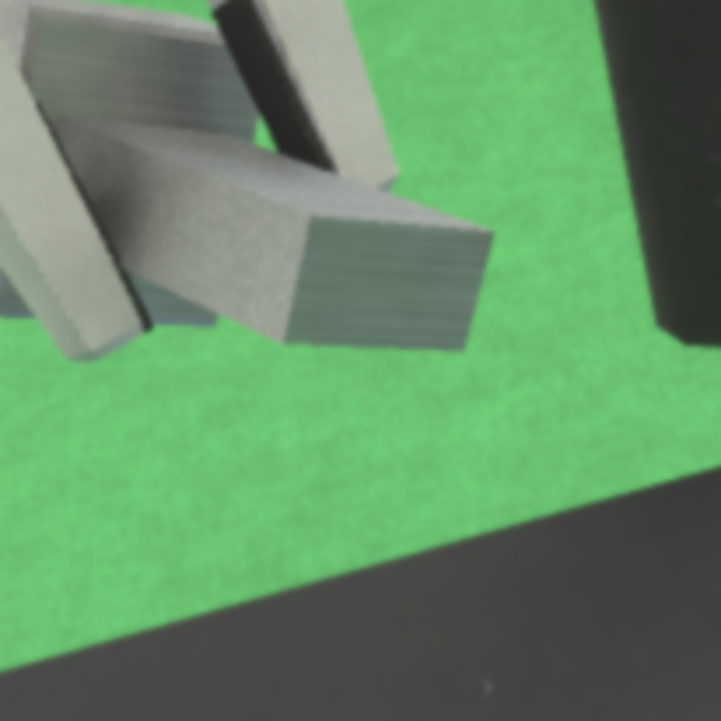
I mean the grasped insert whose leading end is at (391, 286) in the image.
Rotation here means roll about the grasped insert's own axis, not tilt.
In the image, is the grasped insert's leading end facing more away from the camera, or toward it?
Toward
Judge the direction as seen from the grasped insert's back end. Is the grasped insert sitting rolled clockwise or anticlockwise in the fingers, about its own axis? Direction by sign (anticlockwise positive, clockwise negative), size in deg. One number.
+32
